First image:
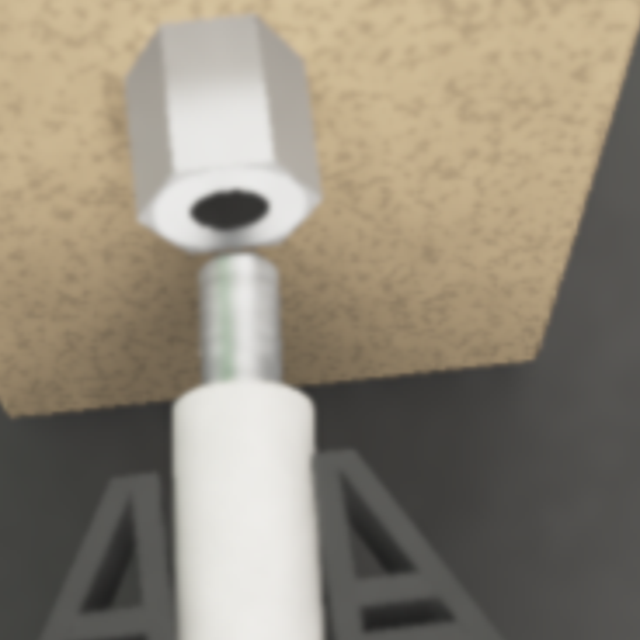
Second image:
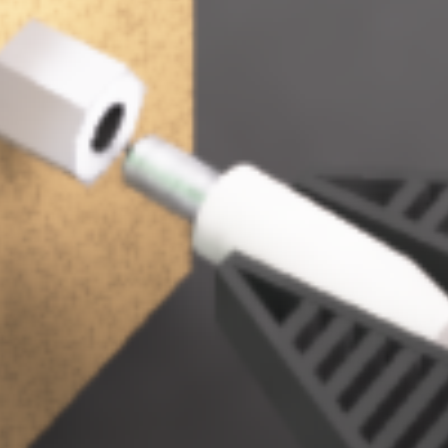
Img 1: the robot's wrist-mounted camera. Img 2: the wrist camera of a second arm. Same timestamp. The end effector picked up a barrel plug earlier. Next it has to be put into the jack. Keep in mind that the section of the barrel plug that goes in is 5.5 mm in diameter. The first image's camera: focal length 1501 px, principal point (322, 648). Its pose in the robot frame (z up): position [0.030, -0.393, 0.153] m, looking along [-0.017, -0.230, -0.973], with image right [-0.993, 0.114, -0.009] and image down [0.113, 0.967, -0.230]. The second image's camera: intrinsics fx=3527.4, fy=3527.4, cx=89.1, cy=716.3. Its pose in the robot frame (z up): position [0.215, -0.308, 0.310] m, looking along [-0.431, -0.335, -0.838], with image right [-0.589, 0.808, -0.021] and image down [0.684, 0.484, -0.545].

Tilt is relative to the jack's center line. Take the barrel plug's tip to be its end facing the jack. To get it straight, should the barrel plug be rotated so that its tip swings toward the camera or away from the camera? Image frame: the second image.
Toward the camera

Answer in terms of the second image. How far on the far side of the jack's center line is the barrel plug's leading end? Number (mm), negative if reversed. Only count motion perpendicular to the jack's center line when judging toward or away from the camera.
+1.9

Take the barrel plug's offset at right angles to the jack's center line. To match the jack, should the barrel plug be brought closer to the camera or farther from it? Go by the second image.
Closer

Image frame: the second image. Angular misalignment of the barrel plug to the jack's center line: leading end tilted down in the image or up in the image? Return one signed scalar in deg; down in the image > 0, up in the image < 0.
-3

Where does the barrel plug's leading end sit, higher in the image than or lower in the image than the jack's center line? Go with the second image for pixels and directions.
Lower

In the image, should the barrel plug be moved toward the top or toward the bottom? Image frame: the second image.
Top
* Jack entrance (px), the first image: (229, 209)
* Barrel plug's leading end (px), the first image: (238, 265)
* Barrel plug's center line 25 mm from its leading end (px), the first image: (249, 609)
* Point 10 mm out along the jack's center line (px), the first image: (244, 343)
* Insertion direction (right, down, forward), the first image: [-0.11, -0.97, 0.23]
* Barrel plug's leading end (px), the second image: (134, 156)
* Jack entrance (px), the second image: (107, 127)
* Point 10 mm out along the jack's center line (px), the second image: (193, 173)
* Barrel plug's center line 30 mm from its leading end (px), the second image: (385, 306)
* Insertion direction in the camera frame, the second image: [-0.81, -0.48, 0.34]
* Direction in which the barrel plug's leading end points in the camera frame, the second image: [-0.76, -0.52, 0.38]
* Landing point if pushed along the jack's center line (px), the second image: (108, 143)
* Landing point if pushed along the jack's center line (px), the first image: (234, 226)
